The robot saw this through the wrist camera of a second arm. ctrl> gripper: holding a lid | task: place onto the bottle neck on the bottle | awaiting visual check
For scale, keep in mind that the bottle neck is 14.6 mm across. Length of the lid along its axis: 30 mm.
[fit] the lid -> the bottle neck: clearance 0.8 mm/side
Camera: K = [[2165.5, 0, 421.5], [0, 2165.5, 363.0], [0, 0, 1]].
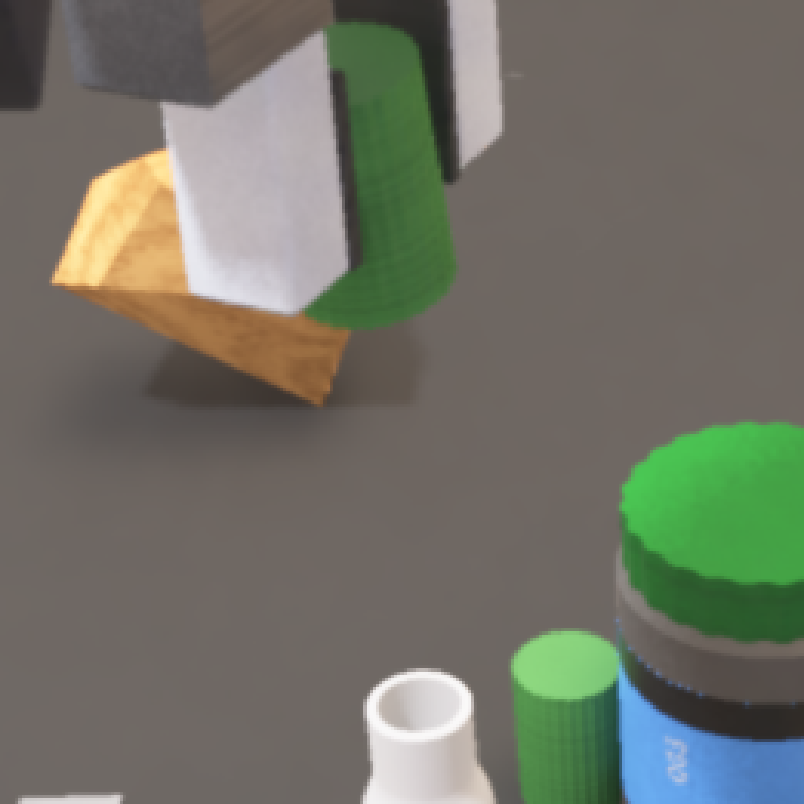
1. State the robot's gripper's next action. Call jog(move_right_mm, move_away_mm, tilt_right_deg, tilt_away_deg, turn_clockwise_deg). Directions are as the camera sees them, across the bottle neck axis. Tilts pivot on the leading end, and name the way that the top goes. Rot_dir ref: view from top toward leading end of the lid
jog(0.4, 2.0, 5, 6, 0)
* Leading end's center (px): (374, 279)
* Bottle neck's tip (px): (419, 704)
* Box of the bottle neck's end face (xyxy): [366, 670, 471, 739]
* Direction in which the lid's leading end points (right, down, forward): [0.16, 0.79, 0.59]
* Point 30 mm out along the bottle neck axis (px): (401, 525)
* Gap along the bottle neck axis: 68 mm
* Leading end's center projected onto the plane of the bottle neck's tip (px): (417, 713)
